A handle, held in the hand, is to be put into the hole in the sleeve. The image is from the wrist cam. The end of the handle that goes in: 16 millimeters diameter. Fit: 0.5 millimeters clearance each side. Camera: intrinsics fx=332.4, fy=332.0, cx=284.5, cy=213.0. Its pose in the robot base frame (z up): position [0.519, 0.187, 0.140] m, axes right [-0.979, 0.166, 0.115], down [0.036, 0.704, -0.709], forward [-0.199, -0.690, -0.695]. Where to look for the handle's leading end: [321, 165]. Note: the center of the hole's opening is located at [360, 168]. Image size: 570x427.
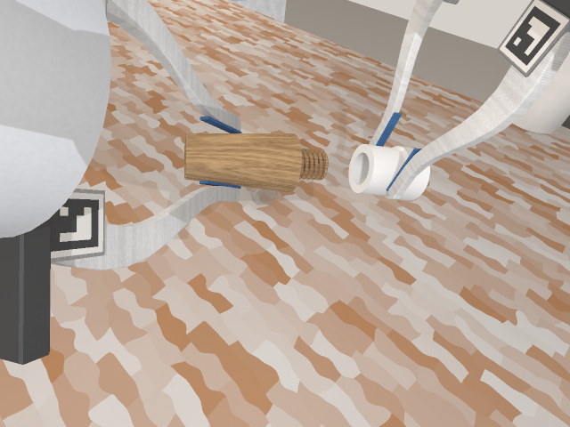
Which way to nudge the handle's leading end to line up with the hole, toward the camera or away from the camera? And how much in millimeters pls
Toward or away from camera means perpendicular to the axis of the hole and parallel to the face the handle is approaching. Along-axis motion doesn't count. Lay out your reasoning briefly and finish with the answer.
Tip at [321, 165], hole at [360, 168]
Gap along the axis ≈ 20.9 mm
Pushed straight in, it lands at [357, 169]
Its miss has a component of 2.5 px away from the camera
Scale that way ≈ 0.93 px/mm
Offset = 2.5 / 0.93 = 2.7 mm
=> toward, 2.7 mm
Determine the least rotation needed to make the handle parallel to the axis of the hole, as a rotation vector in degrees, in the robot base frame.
[1, -1, -4]
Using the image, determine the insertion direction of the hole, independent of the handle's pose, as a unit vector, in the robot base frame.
[-0.99, 0.00, -0.15]
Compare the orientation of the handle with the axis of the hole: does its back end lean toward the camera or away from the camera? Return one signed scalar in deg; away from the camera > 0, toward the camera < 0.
-2
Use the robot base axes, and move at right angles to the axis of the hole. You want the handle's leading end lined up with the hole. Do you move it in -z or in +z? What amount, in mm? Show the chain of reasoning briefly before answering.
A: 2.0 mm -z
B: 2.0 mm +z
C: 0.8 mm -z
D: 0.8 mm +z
Move down in the image ≈ -0.6 mm, along [0.12, 0.56, -0.82]
Move away from the camera ≈ -2.7 mm, along [0.08, -0.83, -0.56]
z: -0.6 × -0.82 + -2.7 × -0.56 = 2.0 mm
=> B
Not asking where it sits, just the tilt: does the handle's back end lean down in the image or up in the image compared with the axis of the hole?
down
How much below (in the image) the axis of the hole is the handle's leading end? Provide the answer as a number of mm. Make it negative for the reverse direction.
0.6
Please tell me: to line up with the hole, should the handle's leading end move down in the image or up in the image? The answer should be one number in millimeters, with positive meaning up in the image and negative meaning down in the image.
0.6
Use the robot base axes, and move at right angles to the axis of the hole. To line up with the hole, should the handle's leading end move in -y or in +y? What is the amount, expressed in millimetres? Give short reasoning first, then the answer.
Move down in the image ≈ -0.6 mm, along [0.12, 0.56, -0.82]
Move away from the camera ≈ -2.7 mm, along [0.08, -0.83, -0.56]
y: -0.6 × 0.56 + -2.7 × -0.83 = 1.9 mm
=> +y, 1.9 mm
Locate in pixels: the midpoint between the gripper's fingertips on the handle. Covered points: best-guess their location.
[237, 160]
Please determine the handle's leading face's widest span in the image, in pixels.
28 px
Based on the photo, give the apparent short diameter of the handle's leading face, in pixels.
12 px
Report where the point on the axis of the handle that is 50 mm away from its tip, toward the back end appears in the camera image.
[225, 159]
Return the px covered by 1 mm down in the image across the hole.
1.9
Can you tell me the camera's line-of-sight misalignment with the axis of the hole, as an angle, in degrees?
61 degrees
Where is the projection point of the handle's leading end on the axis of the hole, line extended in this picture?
[324, 164]
